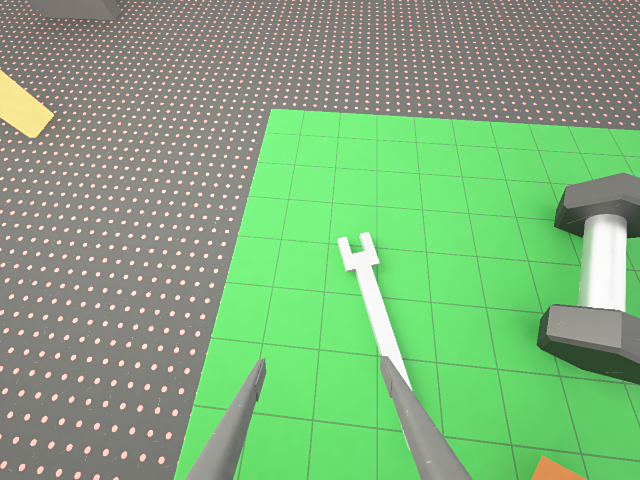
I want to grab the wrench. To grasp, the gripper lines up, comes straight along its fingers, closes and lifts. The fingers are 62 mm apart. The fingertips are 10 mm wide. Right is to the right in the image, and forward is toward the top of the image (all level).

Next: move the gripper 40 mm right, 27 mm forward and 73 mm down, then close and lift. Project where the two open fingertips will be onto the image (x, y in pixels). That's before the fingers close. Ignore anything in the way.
(332, 320) and (402, 318)

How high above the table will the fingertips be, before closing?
8 mm

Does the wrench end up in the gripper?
Yes

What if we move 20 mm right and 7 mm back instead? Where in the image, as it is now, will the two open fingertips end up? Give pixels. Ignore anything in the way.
(302, 380) and (419, 377)

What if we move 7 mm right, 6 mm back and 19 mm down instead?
(284, 372) and (385, 370)

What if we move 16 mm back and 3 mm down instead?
(264, 399) and (382, 395)

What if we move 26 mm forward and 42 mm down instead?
(281, 319) and (363, 317)
